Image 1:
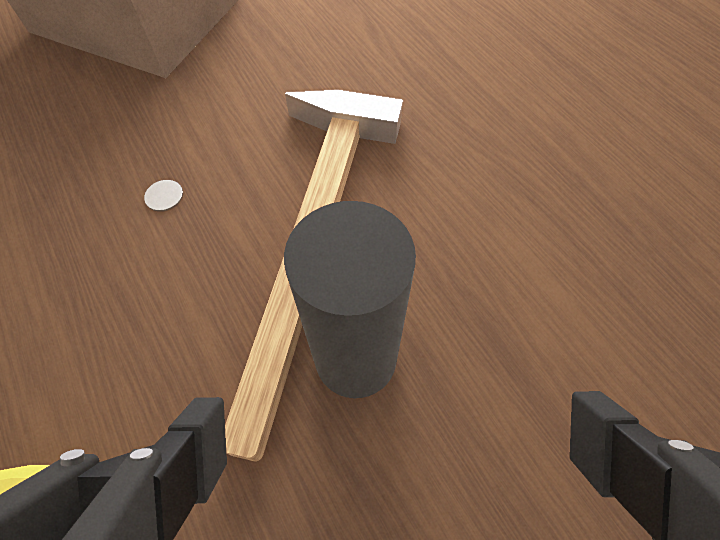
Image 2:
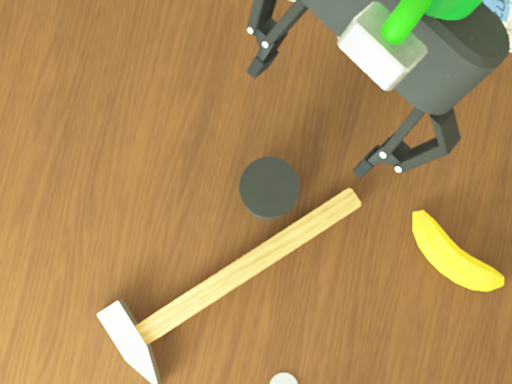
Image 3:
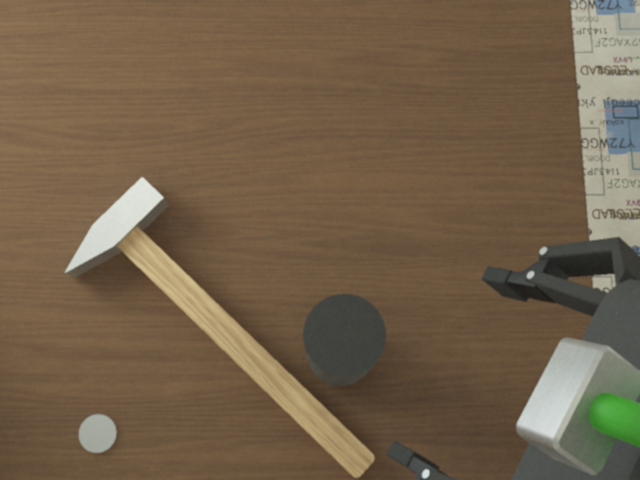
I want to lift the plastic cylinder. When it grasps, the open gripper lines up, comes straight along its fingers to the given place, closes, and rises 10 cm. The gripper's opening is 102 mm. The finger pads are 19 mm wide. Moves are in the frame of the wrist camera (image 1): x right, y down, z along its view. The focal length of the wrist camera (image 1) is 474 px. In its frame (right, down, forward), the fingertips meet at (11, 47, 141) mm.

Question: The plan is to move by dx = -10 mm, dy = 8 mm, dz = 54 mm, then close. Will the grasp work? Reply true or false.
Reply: false

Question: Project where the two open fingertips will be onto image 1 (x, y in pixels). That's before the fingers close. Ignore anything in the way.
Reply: (239, 405) and (487, 401)

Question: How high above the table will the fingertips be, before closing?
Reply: 67 mm
